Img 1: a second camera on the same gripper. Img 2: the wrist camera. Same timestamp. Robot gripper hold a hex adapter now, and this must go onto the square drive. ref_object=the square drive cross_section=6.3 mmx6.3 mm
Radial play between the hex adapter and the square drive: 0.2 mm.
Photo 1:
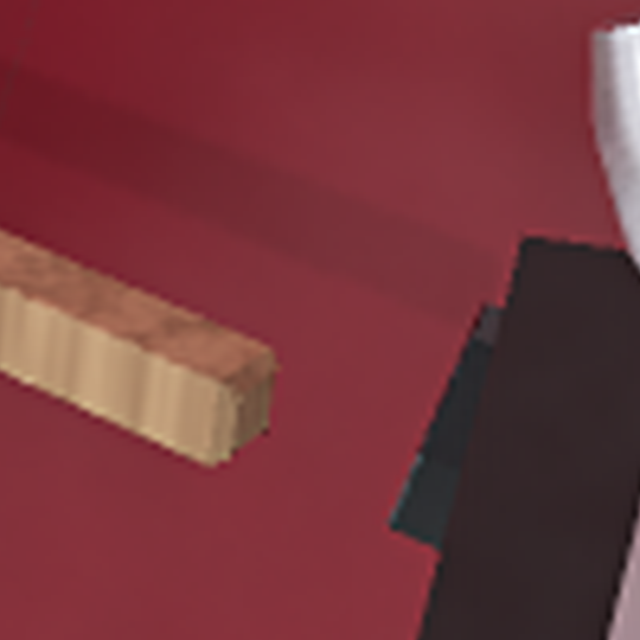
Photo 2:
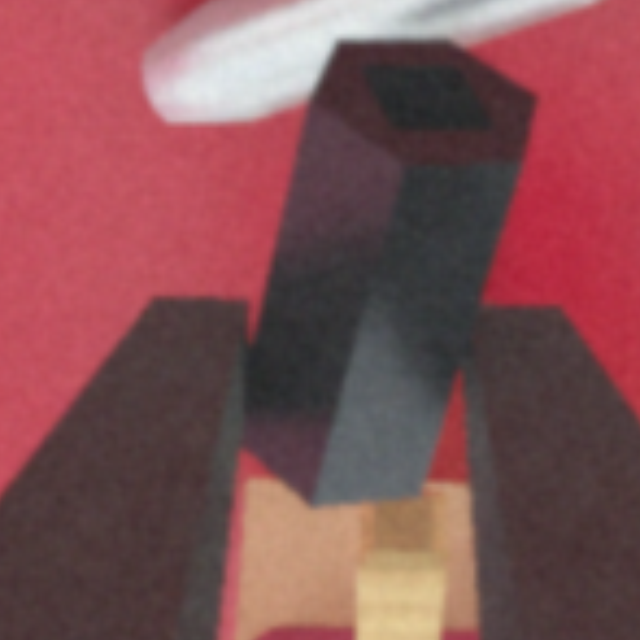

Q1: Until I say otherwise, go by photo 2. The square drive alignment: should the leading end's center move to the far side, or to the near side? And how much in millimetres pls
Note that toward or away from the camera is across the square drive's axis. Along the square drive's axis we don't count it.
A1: near side, 1 mm

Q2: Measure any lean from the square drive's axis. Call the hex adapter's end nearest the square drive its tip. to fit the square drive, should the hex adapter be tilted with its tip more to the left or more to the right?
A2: right

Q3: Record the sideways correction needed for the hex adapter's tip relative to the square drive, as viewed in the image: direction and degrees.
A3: Right, 10°

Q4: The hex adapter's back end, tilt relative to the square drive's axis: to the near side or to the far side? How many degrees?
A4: far side, 17°

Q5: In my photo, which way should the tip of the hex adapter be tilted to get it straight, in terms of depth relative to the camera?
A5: Away from the camera

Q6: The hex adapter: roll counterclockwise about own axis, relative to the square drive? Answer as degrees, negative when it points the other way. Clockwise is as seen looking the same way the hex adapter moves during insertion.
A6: 17

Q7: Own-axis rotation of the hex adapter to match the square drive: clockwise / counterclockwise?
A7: clockwise
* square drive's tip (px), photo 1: (253, 412)
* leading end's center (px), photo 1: (435, 412)
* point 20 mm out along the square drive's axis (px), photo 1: (532, 536)
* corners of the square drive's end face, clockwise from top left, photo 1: (236, 392), (280, 361), (270, 431), (225, 463)
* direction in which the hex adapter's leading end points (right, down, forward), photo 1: [-0.92, -0.40, 0.05]
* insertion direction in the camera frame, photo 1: [-0.86, -0.35, 0.38]
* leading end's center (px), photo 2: (336, 429)
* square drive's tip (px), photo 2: (403, 522)
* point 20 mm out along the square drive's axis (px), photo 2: (414, 378)
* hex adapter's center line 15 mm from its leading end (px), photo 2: (382, 257)
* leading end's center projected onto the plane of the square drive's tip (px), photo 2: (335, 512)
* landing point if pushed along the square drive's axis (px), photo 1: (269, 341)
